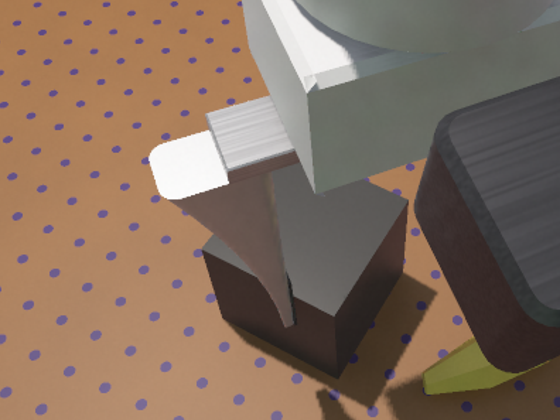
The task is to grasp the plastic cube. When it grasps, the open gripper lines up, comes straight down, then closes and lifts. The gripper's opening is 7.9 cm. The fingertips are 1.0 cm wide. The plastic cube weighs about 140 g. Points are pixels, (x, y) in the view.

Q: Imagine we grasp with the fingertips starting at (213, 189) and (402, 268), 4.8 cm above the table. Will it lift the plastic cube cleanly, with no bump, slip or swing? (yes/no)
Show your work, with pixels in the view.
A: Way in: clear.
The fingers overlap it by 0.6 cm from their tips.
Width at the pads: 5.4 cm
Once gripped, the pads press on it head-on.
Weight: about 140 g
Center of mass: (311, 261), 0.1 cm horizontally from the middle of where it's gripped
The pads can hold that.
Answer: yes
